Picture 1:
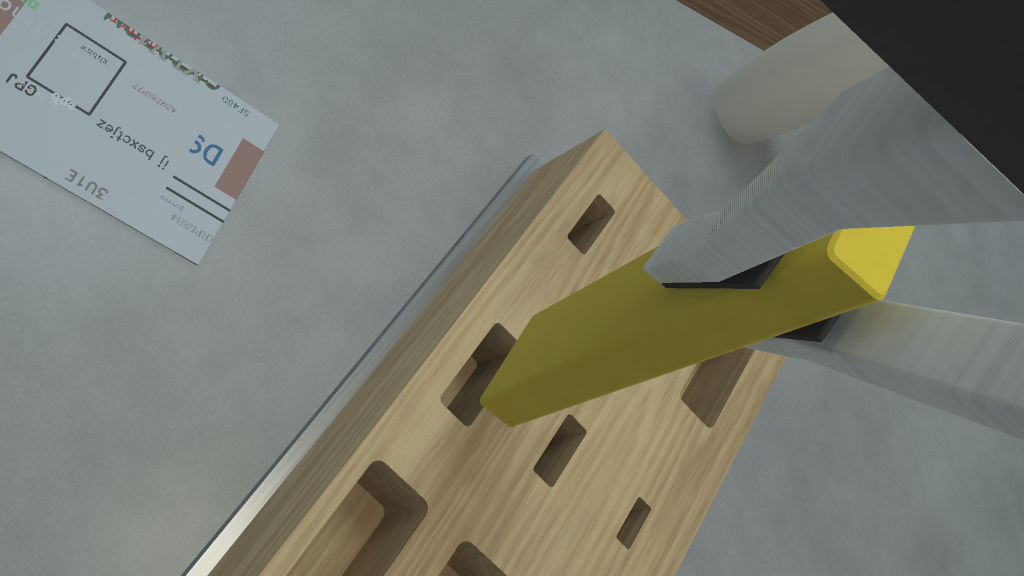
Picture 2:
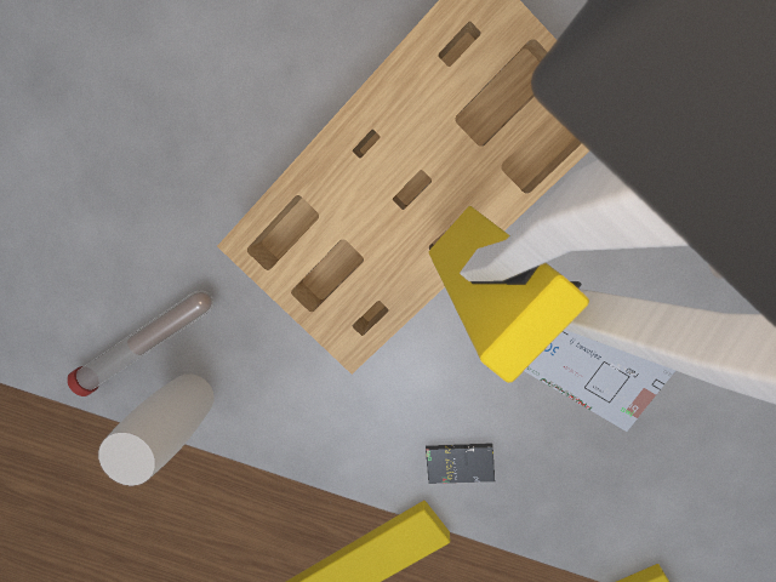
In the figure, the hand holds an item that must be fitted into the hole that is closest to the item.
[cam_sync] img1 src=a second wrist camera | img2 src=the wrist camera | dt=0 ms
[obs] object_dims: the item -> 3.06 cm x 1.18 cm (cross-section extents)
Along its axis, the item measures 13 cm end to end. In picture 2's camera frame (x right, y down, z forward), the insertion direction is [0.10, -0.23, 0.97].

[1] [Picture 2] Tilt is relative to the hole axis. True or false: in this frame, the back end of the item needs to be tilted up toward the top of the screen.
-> True
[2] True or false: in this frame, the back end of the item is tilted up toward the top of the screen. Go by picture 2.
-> False
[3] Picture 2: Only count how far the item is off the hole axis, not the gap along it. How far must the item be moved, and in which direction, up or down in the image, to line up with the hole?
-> 2.2 mm down
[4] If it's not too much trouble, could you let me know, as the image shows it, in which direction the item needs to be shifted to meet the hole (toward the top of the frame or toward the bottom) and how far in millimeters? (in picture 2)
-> Toward the bottom of the frame, 2.2 mm
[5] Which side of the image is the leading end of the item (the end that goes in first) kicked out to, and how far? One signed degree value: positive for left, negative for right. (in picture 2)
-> 7°
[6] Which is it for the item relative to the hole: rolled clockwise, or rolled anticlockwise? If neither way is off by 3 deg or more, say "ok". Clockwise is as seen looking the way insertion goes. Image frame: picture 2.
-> anticlockwise
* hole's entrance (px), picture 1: (483,373)
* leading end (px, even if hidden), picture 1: (523,370)
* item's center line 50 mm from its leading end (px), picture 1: (619,326)
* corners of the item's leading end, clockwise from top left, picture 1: (534,316), (564,339), (511,426), (479,402)
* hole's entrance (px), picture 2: (456,235)
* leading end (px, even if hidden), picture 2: (457,236)
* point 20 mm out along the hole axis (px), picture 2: (457,241)
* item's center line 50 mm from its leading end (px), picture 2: (476,260)
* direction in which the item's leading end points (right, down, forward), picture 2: [-0.03, -0.27, 0.96]
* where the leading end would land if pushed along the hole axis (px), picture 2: (456,230)
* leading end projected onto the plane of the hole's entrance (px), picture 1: (485,381)
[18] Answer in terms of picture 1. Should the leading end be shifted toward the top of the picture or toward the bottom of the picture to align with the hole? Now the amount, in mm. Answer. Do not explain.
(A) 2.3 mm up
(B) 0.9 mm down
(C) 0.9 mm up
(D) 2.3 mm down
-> A
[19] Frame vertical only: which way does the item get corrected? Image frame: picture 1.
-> Toward the top
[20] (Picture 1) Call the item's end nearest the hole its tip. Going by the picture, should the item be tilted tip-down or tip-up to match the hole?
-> tip-up
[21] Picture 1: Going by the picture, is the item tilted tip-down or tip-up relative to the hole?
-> tip-down
